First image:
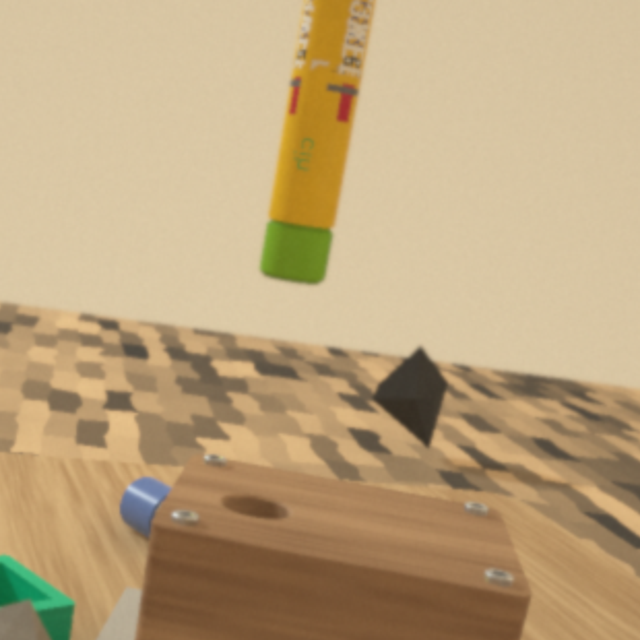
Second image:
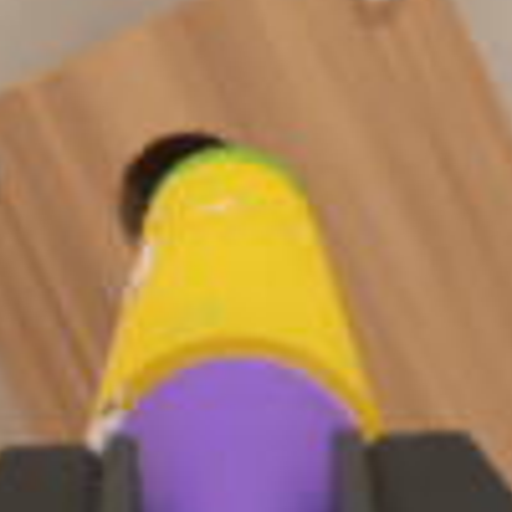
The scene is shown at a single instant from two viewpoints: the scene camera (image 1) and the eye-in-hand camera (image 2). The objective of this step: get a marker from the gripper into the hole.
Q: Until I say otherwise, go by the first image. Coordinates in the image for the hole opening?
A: [256, 506]
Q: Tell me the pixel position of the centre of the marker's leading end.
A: [291, 279]
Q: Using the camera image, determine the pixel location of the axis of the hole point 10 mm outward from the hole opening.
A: [265, 456]
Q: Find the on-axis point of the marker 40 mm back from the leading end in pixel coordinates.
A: [330, 52]
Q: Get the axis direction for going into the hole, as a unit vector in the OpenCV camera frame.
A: [-0.15, 0.95, 0.27]
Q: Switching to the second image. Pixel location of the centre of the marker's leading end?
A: [228, 229]
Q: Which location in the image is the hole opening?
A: [188, 203]
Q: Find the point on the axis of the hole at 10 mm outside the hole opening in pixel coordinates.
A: [187, 216]
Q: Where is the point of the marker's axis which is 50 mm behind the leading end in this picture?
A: [231, 348]
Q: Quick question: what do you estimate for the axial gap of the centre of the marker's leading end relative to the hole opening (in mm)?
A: 42.9 mm
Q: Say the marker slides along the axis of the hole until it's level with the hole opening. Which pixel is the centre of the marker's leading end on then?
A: [226, 171]
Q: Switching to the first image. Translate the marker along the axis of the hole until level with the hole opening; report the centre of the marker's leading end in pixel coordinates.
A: [252, 498]
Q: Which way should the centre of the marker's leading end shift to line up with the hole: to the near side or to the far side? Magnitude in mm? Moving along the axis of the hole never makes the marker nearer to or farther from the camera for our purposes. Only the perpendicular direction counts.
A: near side, 4.6 mm
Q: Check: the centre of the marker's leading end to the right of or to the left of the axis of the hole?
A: left
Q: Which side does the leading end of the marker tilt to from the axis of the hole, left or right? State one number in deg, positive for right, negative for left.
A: 0.0
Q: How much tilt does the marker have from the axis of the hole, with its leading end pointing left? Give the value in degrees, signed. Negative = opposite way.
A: 0.0
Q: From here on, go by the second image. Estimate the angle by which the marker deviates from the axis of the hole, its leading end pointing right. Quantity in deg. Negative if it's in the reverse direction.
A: 0.0
